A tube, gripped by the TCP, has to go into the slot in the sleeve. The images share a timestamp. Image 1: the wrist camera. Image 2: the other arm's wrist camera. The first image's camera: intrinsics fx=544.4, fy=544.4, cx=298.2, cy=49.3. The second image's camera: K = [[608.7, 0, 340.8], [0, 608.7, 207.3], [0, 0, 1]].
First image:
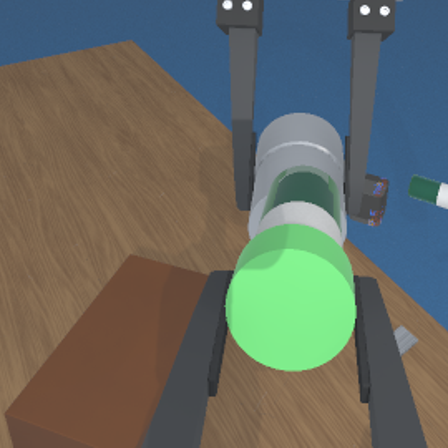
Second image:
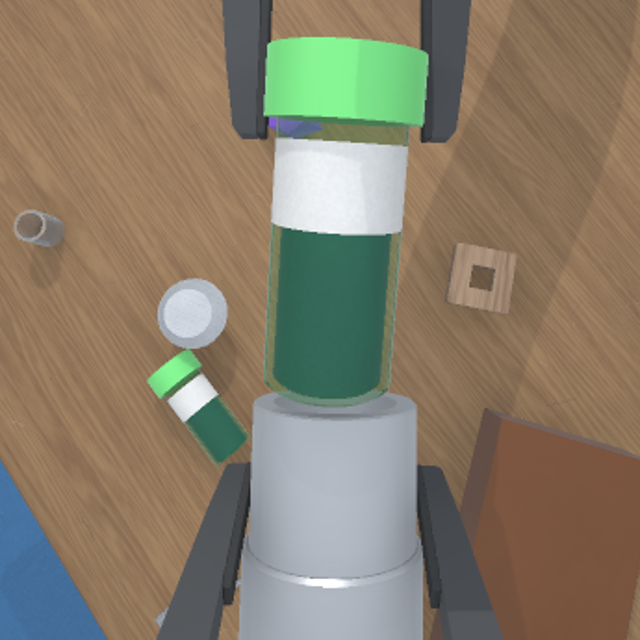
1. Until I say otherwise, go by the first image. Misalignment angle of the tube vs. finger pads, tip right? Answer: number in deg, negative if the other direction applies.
3
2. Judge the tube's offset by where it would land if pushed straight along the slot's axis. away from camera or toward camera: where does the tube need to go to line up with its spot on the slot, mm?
away from camera, 19 mm
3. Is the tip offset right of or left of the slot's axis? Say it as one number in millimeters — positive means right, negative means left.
2
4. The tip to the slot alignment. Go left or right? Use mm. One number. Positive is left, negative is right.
2
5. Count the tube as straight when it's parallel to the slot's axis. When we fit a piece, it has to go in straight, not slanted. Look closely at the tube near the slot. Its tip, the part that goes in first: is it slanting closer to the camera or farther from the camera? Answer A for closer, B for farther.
B
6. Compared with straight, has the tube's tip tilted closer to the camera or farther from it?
Farther from the camera.
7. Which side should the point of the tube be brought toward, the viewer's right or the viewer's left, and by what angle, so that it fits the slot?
The viewer's left, 3°
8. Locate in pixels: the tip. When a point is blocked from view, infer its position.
(304, 199)
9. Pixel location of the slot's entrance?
(297, 229)
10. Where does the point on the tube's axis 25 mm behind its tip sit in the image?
(300, 231)
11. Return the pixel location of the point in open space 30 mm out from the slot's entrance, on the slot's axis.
(295, 289)
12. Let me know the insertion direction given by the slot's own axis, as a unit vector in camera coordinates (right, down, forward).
[0.02, -0.35, 0.94]
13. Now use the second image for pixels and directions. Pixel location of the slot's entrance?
(335, 401)
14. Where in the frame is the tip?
(326, 382)
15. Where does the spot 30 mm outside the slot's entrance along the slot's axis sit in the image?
(337, 272)
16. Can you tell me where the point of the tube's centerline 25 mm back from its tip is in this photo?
(334, 262)
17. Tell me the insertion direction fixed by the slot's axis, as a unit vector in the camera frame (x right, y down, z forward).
[-0.02, 0.99, -0.13]
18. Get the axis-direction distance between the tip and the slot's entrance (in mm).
7 mm
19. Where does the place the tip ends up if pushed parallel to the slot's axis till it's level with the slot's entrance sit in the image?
(325, 418)
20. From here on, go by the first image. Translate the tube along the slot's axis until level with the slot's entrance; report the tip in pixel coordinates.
(304, 187)
